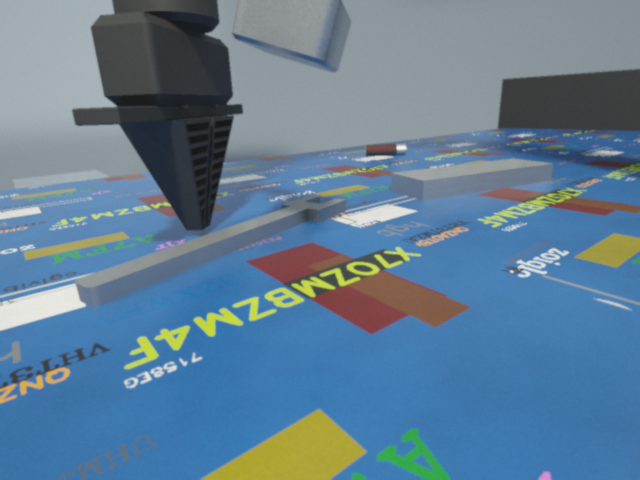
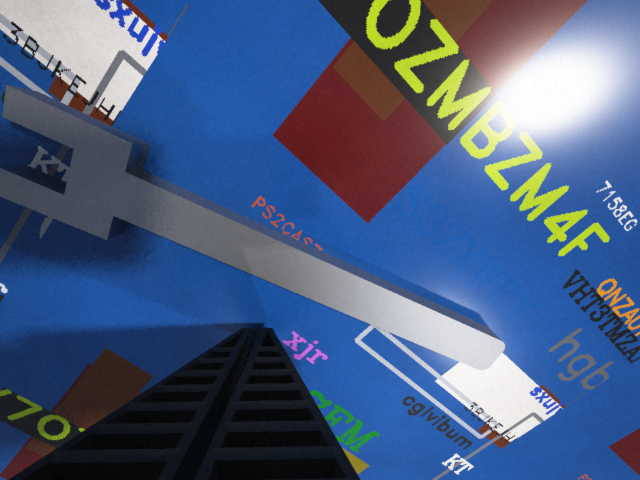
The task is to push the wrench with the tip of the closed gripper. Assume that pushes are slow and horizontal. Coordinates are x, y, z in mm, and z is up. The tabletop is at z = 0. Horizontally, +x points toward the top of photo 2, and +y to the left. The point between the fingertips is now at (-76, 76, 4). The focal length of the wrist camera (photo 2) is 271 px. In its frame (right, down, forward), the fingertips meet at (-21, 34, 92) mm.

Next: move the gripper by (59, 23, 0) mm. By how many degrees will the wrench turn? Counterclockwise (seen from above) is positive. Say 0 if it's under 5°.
-15

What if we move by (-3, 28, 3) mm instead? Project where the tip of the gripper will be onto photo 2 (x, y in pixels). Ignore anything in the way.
(171, 354)

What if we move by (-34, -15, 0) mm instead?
(303, 414)
